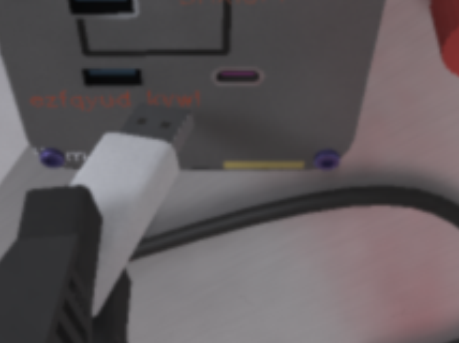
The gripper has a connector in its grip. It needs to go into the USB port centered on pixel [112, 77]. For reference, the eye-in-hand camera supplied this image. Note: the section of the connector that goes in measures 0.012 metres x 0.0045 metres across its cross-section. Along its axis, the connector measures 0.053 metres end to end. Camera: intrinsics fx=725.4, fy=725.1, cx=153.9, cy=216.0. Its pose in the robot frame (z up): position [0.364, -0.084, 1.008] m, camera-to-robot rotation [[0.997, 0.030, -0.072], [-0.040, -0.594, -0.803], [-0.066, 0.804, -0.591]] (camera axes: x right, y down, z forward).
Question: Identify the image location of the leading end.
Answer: (166, 113)

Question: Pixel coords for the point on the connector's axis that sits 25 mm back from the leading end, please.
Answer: (113, 198)

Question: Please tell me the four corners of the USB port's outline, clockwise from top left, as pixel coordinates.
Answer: (81, 68), (140, 68), (142, 86), (84, 86)

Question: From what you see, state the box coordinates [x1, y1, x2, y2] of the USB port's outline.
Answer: [81, 68, 142, 86]

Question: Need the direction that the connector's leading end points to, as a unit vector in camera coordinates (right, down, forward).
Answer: [0.41, -0.72, 0.56]

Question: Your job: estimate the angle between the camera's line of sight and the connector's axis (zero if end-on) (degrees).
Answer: 48 degrees

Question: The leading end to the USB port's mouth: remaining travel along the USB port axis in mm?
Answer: 7 mm

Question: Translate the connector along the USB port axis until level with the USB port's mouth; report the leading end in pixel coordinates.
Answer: (168, 89)

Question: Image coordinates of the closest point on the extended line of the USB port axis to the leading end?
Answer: (108, 101)

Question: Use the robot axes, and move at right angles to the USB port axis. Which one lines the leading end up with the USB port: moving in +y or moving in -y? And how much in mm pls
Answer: +y, 3 mm

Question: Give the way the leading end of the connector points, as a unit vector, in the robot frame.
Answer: [0.35, -0.05, -0.94]

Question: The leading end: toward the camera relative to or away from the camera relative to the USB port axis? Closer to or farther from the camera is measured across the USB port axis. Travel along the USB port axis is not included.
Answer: Away

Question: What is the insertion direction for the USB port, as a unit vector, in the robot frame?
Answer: [0.00, 0.00, -1.00]
